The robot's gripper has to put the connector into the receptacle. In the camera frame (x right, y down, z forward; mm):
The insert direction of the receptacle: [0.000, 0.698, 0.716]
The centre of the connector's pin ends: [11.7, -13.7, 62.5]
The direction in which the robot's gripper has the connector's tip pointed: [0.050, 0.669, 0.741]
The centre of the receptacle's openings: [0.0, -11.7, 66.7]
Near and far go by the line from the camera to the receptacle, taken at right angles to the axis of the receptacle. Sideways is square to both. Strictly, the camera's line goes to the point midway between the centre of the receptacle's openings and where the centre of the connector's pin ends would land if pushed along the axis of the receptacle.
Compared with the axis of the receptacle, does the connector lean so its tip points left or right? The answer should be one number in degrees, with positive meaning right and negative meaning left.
3
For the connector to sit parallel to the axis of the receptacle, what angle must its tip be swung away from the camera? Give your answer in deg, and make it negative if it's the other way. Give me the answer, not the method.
-2
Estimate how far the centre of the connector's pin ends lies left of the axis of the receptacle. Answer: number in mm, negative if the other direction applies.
-11.7
